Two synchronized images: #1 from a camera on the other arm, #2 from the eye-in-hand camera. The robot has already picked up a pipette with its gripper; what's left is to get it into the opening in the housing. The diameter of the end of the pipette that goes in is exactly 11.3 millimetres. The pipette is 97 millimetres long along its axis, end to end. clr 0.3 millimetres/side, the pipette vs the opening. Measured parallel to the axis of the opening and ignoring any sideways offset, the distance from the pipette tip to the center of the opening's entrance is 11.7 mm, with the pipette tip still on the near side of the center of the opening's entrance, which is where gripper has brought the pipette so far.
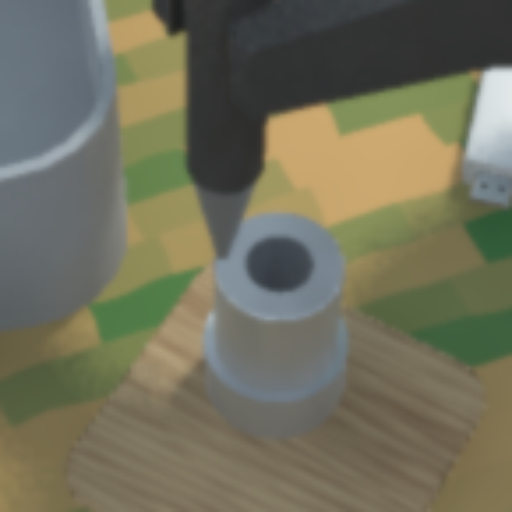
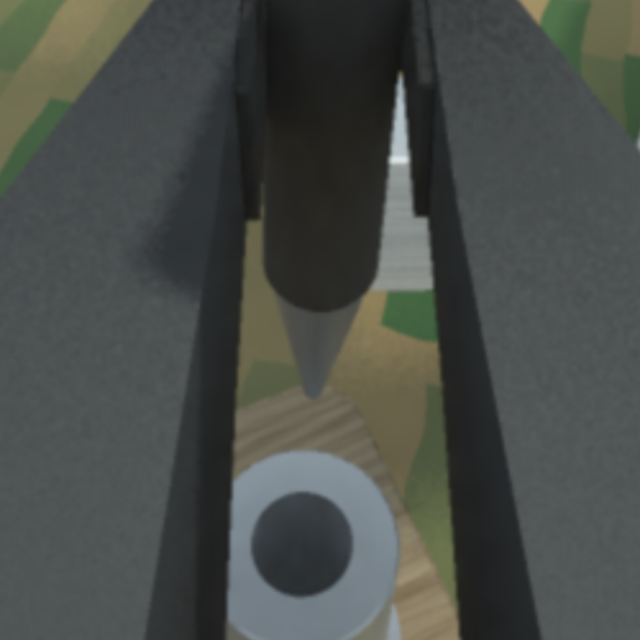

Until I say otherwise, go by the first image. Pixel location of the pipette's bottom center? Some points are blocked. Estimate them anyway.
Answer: (222, 254)

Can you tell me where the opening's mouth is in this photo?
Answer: (279, 263)

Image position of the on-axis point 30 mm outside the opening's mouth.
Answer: (284, 155)

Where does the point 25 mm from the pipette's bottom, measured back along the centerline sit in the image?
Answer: (225, 158)

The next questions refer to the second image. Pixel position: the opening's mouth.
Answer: (302, 542)

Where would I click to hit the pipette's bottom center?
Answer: (313, 390)

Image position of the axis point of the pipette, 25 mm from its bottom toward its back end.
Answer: (321, 256)

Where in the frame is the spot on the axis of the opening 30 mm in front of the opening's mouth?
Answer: (311, 390)

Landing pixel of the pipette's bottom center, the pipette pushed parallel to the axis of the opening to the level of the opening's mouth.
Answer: (309, 445)

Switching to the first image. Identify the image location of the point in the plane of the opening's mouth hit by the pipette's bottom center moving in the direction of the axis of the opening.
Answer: (222, 294)

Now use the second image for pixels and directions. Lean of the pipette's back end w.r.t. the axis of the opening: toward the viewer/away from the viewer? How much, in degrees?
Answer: 1 deg toward

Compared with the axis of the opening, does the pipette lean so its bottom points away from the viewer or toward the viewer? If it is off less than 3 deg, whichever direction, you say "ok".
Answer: ok

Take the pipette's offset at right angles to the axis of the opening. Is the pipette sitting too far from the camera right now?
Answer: Yes

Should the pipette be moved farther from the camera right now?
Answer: No

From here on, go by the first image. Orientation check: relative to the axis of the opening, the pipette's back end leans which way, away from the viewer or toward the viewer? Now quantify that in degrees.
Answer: 1 deg away

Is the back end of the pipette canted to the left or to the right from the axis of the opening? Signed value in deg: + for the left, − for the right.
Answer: -1

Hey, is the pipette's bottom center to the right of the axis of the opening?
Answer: No

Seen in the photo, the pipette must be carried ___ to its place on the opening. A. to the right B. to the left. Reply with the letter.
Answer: A
